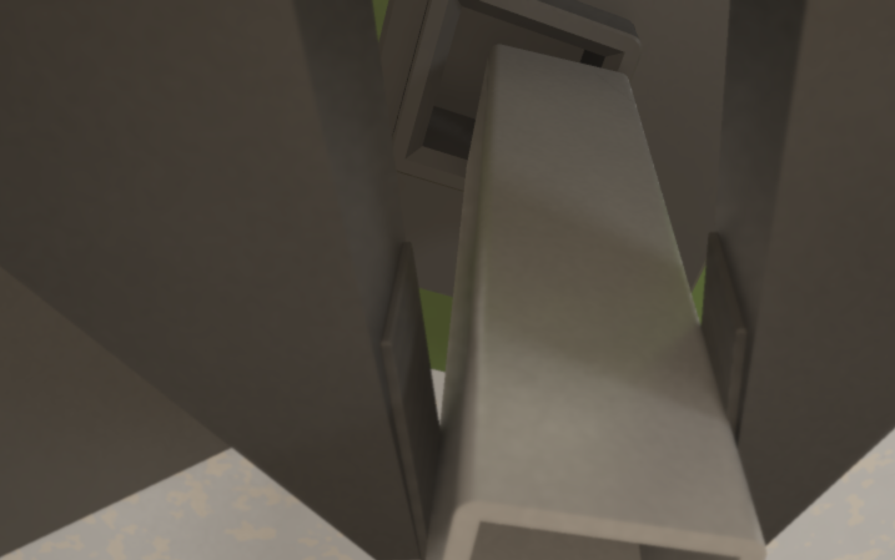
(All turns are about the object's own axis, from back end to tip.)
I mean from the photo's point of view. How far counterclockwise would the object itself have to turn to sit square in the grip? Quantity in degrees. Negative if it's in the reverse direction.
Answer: 15.3
